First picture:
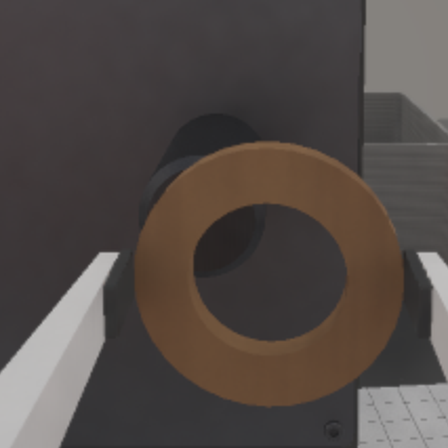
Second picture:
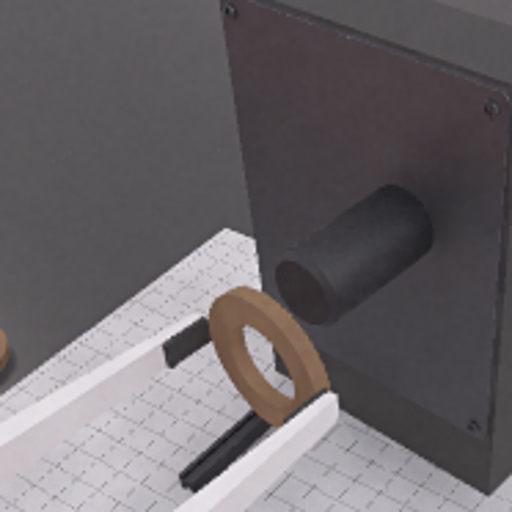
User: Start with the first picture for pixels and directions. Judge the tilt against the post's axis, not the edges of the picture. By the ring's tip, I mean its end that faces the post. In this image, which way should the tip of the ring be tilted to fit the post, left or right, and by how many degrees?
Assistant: Left, 3 degrees
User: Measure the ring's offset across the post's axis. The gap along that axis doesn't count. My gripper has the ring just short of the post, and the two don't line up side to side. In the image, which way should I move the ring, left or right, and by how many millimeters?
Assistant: Left, 13.6 mm
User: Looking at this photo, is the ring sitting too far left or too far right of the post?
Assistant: It's sitting too far right.
